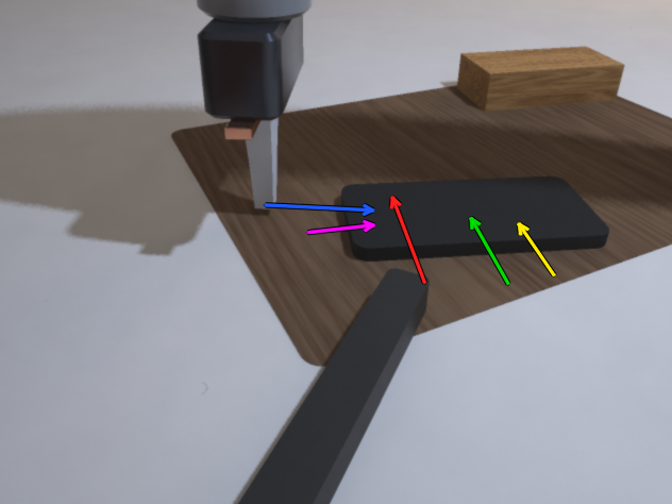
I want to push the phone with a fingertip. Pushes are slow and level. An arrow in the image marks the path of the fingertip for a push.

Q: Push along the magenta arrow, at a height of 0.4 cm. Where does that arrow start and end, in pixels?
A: From [308, 232] to [373, 225]

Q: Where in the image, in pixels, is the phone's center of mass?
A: [468, 214]

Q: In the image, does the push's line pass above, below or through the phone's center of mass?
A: Through it

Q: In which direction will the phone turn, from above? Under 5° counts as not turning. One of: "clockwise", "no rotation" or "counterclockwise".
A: no rotation
